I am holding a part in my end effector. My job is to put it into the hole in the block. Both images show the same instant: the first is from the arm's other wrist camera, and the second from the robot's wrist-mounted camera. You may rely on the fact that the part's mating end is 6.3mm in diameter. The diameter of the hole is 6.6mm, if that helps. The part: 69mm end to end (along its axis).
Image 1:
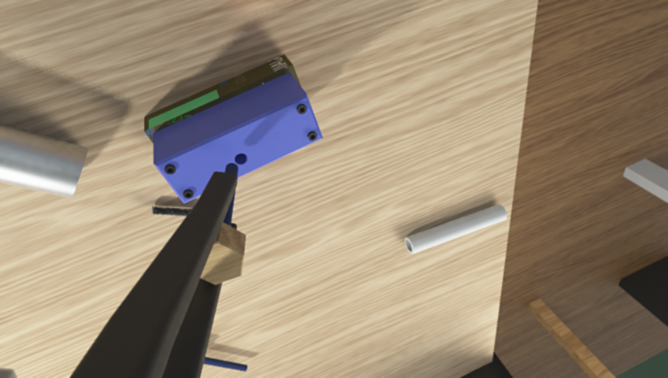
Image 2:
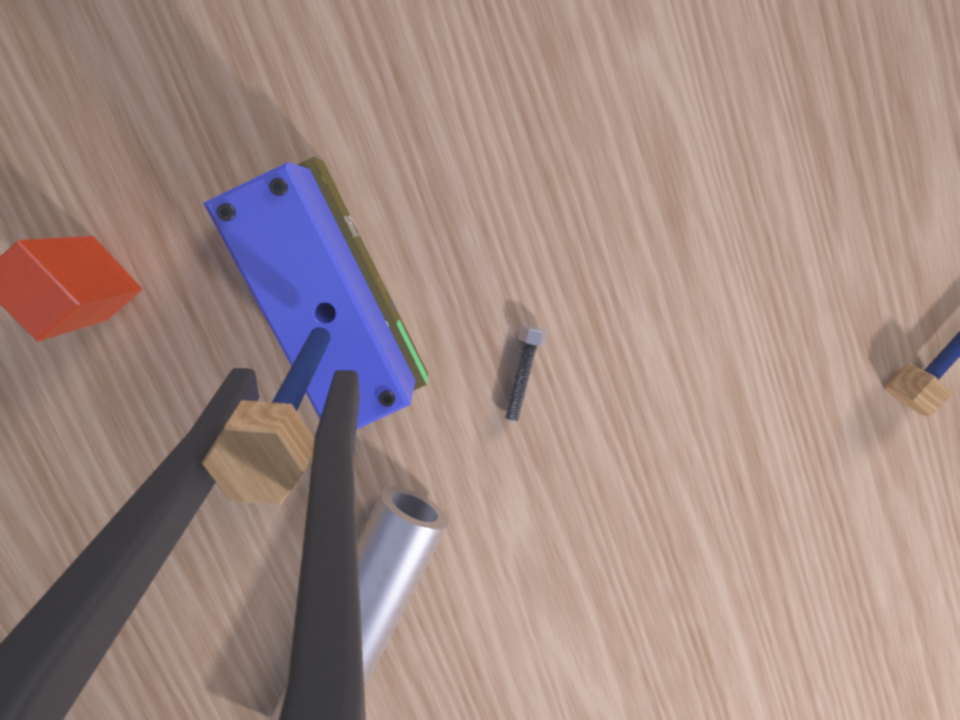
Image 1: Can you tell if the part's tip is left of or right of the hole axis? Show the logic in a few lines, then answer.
Tip at (232, 168), hole at (241, 159)
Gap along the axis ≈ 8.6 mm
Pushed straight in, it lands at (229, 159)
Its miss has a component of 11.3 px left
Scale that way ≈ 1.97 px/mm
Offset = 11.3 / 1.97 = 5.7 mm
=> left
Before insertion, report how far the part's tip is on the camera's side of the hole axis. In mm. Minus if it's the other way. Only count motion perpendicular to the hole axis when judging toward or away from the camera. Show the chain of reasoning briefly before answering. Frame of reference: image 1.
Image 1: tip at (232, 168), hole at (241, 159)
Image 2: tip at (320, 336), hole at (324, 313)
Let g be the gap along the axis, d the offset away from image 1's camera, and s the offset to the right in image 1
s ≈ -5.7 mm
In image 1 it looks 3.0 mm out along the axis: 0.53 g + 0.85 d + 0.02 s = 3.0
In image 2 it looks 5.6 mm out along the axis: 0.22 g - 0.9 d - 0.39 s = 5.6
Solving: g = 8.5 mm, d = -1.7 mm
=> +1.7
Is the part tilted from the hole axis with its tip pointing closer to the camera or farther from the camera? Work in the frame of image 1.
farther
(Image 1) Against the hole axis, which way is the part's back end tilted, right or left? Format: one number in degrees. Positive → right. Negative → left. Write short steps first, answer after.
Tip at (232, 168)
50 mm back along its center line: (222, 231)
If it were straight, that would be at (251, 232)
The difference has a component of 27.0 px left
At about 2.57 px/mm, that's 27.0 / 2.57 = 10.5 mm
Its back end leans asin(10.5 / 50) = 12° that way, so its tip points right
=> -12
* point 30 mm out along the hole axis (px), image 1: (252, 191)
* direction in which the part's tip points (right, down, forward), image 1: [-0.13, -0.54, 0.83]
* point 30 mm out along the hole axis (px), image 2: (304, 328)
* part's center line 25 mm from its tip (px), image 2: (301, 373)
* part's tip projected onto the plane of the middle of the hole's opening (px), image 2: (325, 332)
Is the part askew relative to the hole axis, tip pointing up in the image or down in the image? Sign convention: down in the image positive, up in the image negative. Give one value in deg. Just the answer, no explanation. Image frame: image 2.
-13
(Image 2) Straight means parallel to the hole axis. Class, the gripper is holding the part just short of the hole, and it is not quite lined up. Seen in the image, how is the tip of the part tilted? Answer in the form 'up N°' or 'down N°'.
up 13°
